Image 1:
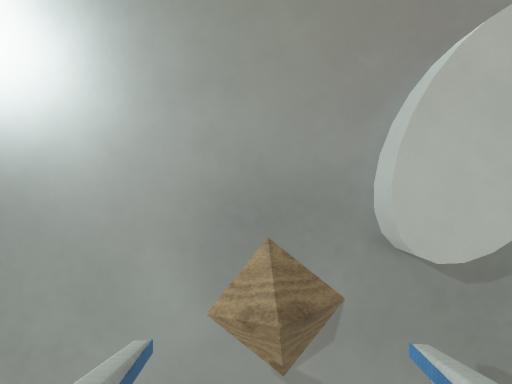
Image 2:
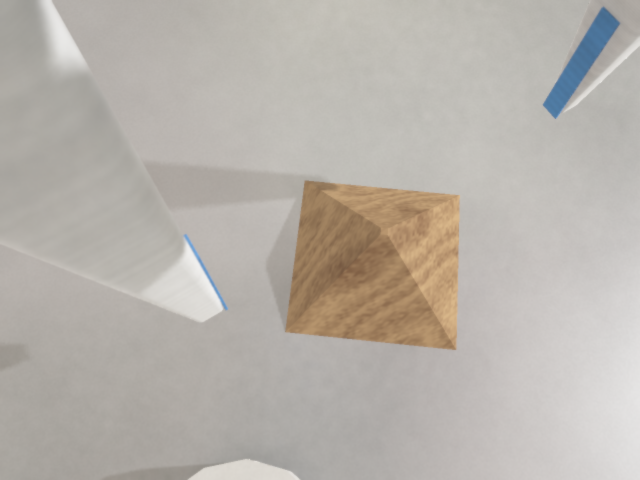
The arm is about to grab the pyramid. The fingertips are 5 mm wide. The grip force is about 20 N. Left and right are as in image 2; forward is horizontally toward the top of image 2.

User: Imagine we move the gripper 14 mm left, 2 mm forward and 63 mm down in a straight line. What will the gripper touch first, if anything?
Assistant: The table
